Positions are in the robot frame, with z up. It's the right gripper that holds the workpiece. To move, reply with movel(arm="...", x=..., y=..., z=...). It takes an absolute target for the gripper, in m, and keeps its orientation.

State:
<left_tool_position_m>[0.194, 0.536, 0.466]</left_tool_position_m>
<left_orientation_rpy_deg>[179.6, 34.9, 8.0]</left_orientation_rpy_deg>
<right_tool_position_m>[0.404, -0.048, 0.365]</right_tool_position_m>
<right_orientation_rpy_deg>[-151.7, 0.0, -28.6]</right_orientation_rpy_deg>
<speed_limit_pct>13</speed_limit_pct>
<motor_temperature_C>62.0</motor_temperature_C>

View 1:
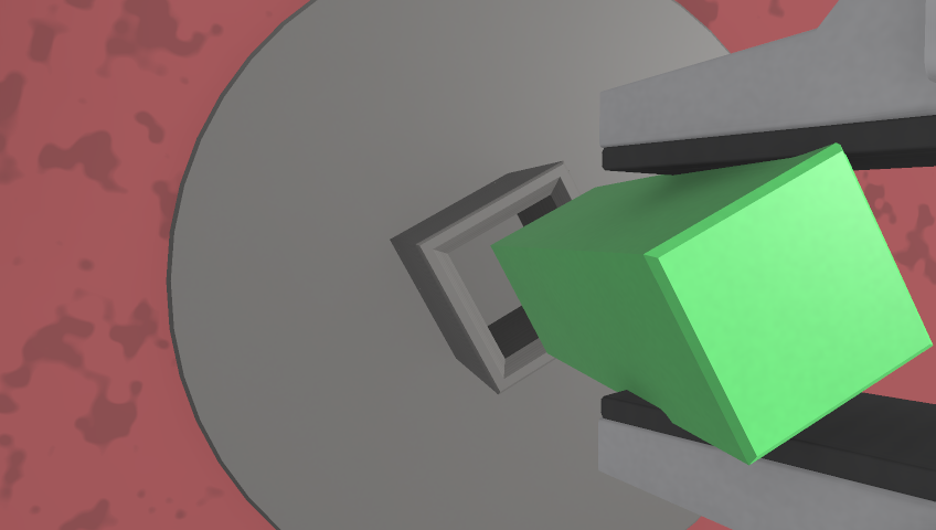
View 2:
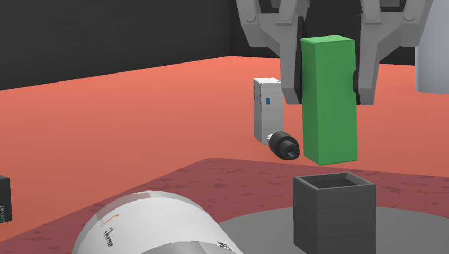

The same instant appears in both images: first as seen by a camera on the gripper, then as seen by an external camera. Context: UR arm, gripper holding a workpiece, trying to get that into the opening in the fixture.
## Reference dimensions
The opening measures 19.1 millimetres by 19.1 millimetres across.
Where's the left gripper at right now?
[0.194, 0.536, 0.466]
